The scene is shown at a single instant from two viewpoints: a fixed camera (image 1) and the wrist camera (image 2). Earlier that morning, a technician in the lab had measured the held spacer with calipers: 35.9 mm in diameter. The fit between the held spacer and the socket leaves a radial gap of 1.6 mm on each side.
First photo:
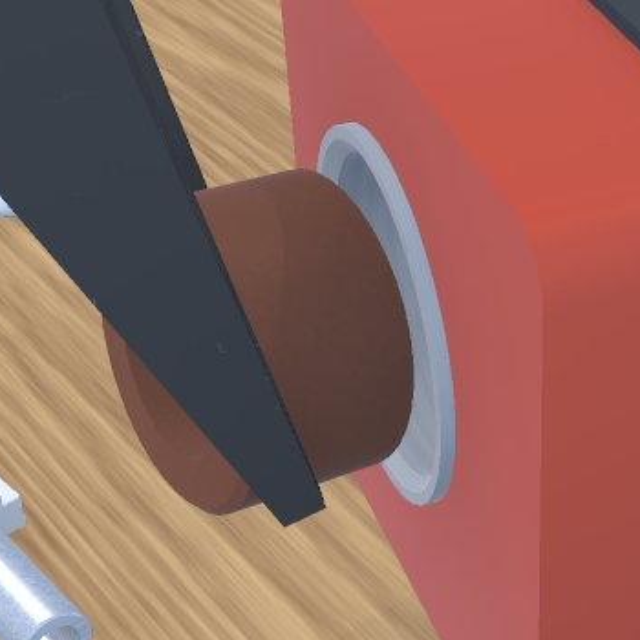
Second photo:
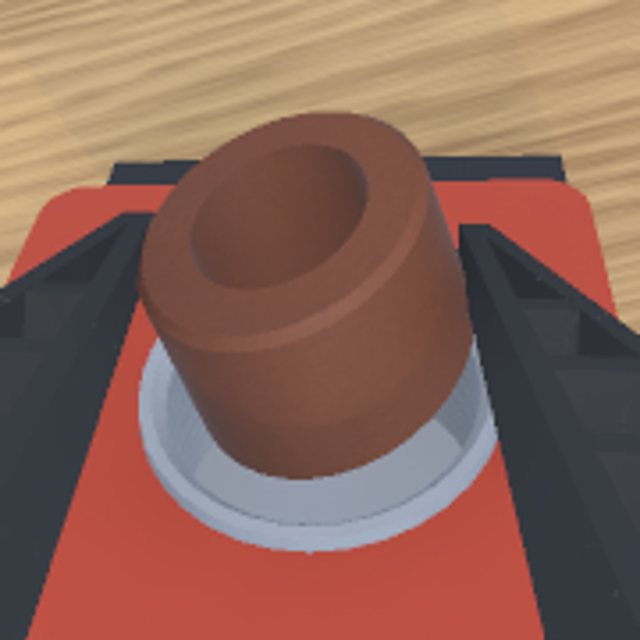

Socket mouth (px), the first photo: (374, 319)
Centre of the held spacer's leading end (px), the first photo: (328, 320)
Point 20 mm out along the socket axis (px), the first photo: (209, 356)
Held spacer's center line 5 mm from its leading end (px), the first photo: (292, 330)
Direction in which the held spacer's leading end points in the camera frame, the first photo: [0.81, -0.30, 0.51]
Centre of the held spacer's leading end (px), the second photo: (334, 338)
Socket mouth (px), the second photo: (322, 371)
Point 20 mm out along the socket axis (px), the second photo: (313, 237)
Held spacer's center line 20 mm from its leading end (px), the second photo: (282, 219)
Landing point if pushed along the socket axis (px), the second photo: (336, 372)
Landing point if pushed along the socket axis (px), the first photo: (369, 311)
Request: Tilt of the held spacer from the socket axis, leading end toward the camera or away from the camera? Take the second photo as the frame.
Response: Away
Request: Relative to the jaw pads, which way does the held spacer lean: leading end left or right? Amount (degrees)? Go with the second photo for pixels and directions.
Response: Right, 20°
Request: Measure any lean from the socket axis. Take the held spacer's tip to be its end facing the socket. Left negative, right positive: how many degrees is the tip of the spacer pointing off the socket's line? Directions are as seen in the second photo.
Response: 15°
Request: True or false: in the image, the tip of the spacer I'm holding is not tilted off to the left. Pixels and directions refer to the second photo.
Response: True
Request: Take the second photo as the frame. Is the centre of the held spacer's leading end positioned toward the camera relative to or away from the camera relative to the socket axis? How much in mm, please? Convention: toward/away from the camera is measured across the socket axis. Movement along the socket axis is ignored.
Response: Toward, 0.3 mm
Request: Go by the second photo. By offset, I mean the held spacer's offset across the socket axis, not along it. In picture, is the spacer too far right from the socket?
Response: Yes
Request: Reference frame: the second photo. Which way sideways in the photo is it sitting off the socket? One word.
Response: right
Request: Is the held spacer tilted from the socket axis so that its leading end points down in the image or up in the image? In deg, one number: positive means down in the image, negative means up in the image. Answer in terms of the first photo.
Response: -3
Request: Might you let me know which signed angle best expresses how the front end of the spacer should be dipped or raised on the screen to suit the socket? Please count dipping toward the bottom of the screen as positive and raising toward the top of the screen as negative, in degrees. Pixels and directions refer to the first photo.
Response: +3°
